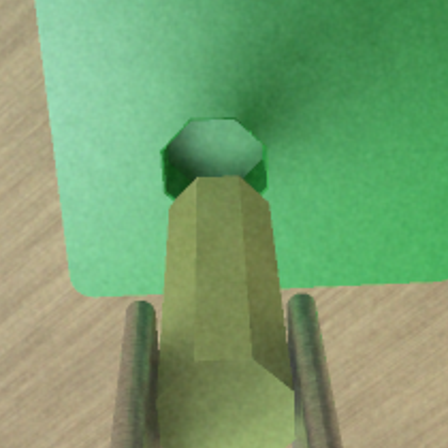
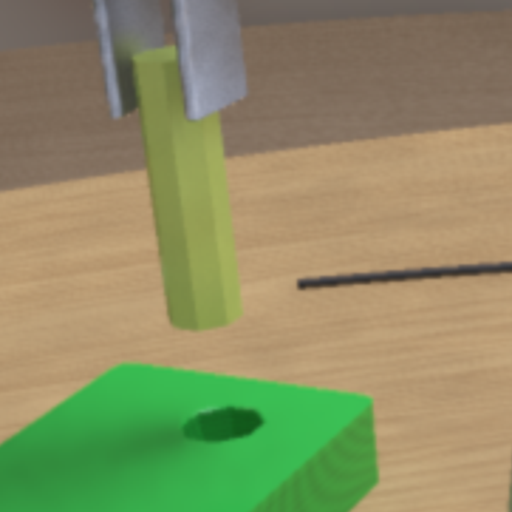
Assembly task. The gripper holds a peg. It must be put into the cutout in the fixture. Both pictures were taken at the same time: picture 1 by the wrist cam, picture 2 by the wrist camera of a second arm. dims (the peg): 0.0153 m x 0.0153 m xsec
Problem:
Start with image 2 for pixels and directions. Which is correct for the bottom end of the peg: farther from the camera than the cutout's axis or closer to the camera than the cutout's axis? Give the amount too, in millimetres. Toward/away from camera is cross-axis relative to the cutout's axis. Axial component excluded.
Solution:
0 mm
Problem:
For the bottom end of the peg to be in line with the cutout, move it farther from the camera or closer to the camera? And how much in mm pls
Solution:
0 mm
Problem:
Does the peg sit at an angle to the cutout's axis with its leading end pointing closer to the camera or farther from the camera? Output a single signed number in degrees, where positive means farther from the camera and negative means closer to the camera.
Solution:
0
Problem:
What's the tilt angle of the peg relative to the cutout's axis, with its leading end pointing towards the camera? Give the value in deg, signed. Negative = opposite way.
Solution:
0
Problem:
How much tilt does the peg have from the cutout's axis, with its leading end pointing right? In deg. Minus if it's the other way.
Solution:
0
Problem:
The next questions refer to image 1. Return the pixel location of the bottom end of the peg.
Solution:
(220, 223)
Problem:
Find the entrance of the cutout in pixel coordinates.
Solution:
(215, 170)
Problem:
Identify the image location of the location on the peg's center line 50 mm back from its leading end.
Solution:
(225, 384)
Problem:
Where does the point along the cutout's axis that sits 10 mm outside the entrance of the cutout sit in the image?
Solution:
(216, 190)
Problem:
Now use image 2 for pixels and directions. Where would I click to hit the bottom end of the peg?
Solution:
(205, 316)
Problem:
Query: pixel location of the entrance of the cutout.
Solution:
(222, 423)
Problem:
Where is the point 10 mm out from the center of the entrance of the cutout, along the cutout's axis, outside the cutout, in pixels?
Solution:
(217, 381)
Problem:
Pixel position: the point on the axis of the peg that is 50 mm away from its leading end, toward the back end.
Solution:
(175, 91)
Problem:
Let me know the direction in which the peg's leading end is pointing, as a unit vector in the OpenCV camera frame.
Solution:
[0.12, 0.86, 0.50]
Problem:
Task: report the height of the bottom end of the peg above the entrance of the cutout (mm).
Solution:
26 mm
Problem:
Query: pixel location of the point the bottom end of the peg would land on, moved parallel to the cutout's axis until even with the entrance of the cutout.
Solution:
(219, 423)
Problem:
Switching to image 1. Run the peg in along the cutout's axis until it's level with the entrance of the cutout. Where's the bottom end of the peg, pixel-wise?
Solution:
(218, 167)
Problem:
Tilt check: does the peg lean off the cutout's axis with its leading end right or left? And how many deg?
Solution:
0 deg
